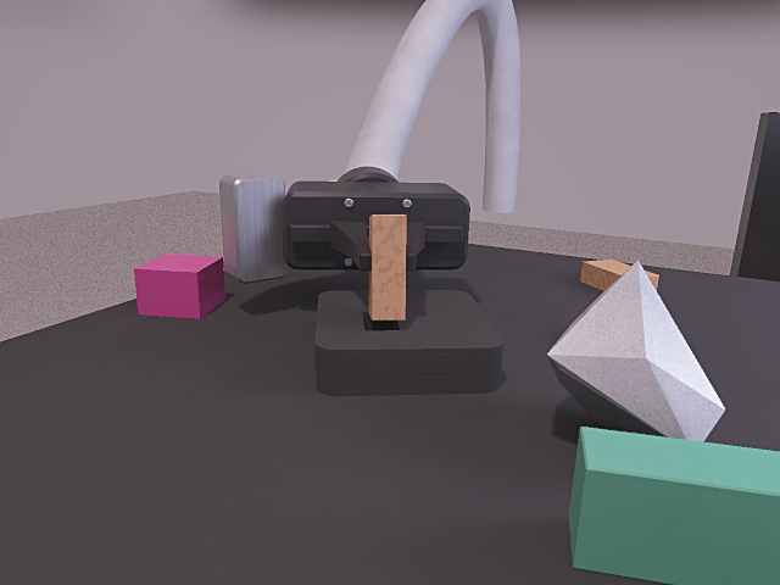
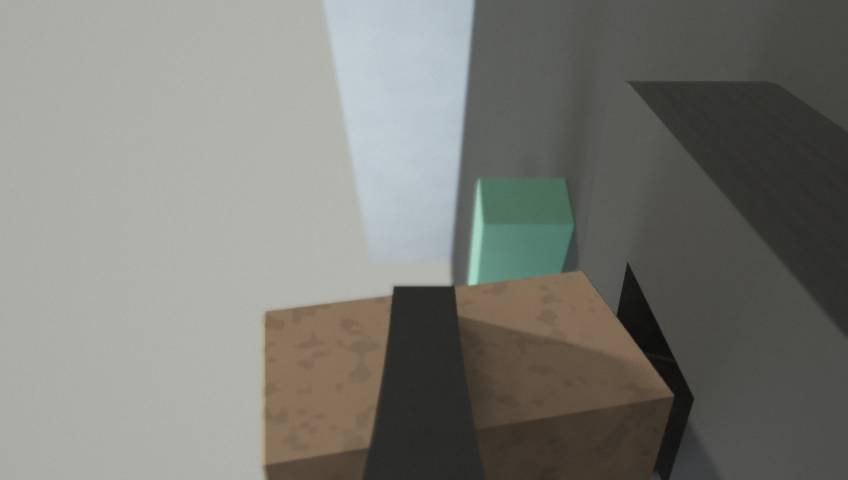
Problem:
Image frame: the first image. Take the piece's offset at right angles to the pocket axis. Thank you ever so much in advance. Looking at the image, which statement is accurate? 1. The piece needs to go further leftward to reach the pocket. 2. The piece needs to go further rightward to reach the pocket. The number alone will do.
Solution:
1
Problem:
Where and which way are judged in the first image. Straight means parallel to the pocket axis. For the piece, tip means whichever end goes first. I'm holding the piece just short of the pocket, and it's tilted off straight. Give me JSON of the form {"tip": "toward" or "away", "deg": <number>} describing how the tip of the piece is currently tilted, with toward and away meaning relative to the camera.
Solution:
{"tip": "toward", "deg": 11.8}
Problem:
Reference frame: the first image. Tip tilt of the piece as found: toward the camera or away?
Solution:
As found, the tip is tilted 11.8° toward the camera.
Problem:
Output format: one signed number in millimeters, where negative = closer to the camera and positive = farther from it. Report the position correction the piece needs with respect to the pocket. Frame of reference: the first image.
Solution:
2.5
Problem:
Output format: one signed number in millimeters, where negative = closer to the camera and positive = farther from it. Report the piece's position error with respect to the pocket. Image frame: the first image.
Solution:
-2.5
